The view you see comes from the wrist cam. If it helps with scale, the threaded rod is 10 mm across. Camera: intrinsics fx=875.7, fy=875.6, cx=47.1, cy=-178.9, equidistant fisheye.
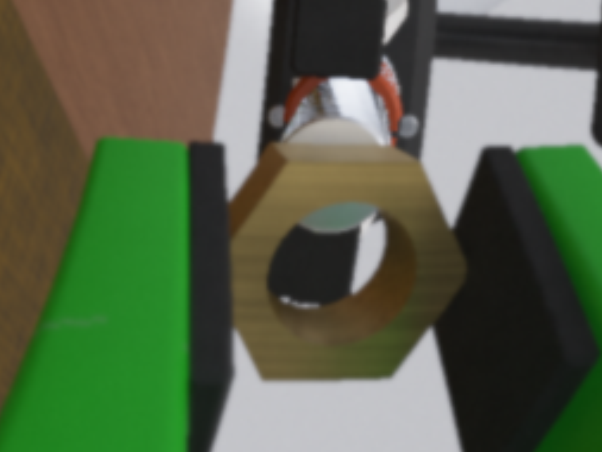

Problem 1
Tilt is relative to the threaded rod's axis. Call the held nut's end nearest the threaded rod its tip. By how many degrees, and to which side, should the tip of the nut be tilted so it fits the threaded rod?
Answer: 14° to the right

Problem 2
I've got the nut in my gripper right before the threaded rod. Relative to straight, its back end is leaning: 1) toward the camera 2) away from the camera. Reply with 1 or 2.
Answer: 1

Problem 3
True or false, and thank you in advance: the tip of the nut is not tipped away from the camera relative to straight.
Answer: False

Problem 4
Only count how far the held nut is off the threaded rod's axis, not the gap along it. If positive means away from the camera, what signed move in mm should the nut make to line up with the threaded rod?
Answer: -5 mm

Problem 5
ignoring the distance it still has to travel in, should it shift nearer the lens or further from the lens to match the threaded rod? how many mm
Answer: nearer the lens, 5 mm

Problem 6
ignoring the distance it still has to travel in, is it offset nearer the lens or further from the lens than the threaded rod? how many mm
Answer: further from the lens, 5 mm
